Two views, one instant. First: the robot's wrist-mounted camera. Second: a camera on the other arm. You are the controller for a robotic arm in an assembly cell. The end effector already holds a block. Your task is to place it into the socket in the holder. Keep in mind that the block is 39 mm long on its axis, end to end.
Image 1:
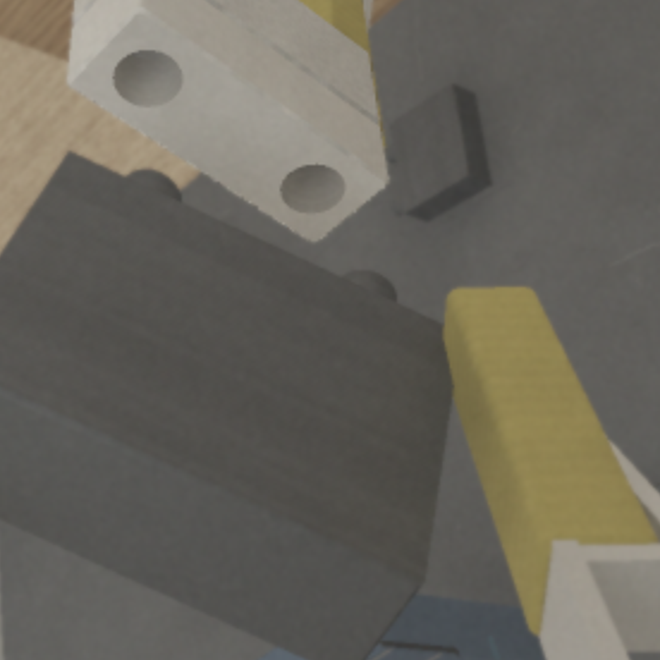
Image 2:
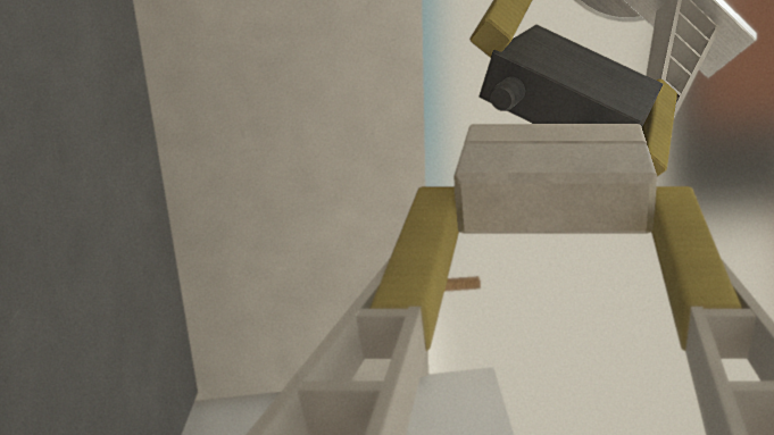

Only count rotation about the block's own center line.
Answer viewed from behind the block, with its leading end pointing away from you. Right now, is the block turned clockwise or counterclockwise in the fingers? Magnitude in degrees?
Clockwise, 21.4°
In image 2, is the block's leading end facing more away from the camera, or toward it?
Toward
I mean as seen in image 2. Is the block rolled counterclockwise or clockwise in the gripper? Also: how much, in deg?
Counterclockwise, 21.4°
